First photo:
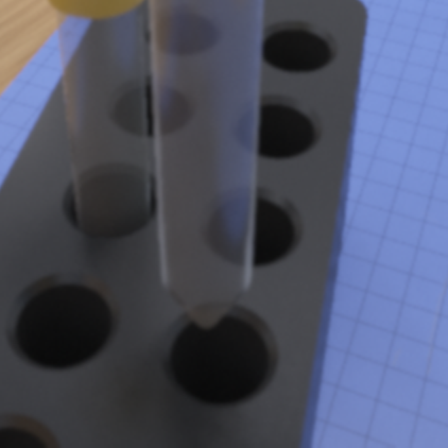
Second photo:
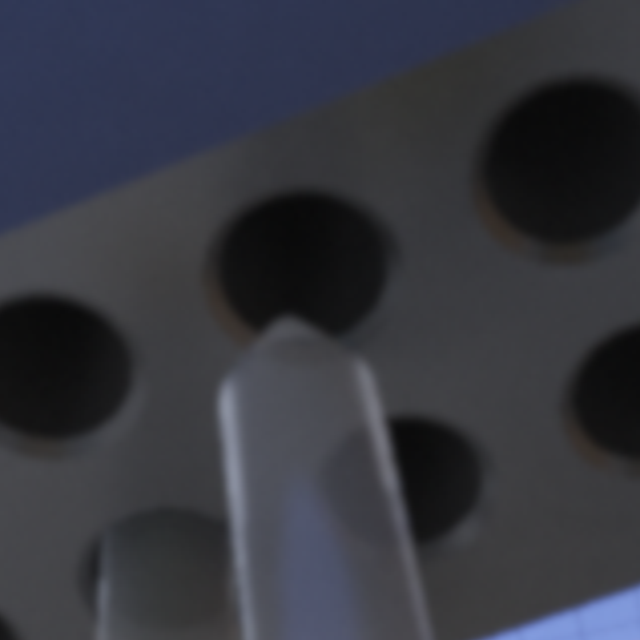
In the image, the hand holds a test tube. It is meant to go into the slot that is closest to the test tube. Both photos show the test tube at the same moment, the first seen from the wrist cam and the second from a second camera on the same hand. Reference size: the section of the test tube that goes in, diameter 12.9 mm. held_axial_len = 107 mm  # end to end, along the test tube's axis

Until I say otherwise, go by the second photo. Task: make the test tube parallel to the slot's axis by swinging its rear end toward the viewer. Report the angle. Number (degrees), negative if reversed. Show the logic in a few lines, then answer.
Leading end at (287, 335)
30 mm back along its center line: (319, 531)
If it were straight, that would be at (303, 542)
The difference has a component of 8.7 px toward the viewer
At about 10.61 px/mm, that's 8.7 / 10.61 = 0.8 mm
Its rear end leans asin(0.8 / 30) = 2° that way, so its leading end points away from the viewer
Final answer: -2
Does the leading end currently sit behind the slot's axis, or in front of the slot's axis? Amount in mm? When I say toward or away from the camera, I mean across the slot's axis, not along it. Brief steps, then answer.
The second photo: leading end at (287, 335), slot at (303, 277)
The first photo: leading end at (206, 318), slot at (219, 352)
Let g be the gap along the axis, d the offset away from the second photo's camera, and s the offset to the right in the second photo
s ≈ -1.8 mm
In the second photo it looks 4.7 mm out along the axis: 0.49 g + 0.87 d + 0.01 s = 4.7
In the first photo it looks -2.1 mm across the axis (right is positive): -0.86 d - 0.51 s = -2.1
Solving: g = 3.4 mm, d = 3.5 mm
Final answer: Behind, 3.5 mm
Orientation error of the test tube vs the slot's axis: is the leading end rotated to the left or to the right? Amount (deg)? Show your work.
Leading end at (287, 335)
30 mm back along its center line: (319, 531)
If it were straight, that would be at (303, 542)
The difference has a component of 17.4 px to the right
At about 13.13 px/mm, that's 17.4 / 13.13 = 1.3 mm
Its rear end leans asin(1.3 / 30) = 2° that way, so its leading end points to the left
Final answer: Left, 2 deg
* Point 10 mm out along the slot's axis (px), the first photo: (220, 310)
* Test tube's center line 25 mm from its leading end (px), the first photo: (206, 210)
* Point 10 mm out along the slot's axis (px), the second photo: (309, 338)
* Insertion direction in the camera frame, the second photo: [-0.08, -0.68, 0.73]
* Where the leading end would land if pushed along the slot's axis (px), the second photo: (286, 314)
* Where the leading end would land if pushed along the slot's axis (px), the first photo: (206, 332)
